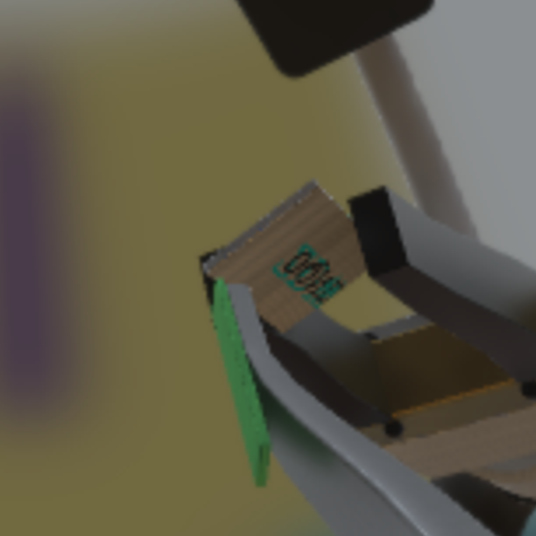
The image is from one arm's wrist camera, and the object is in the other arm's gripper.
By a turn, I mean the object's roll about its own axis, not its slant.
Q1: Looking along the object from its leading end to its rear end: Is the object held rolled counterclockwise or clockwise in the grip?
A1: Counterclockwise
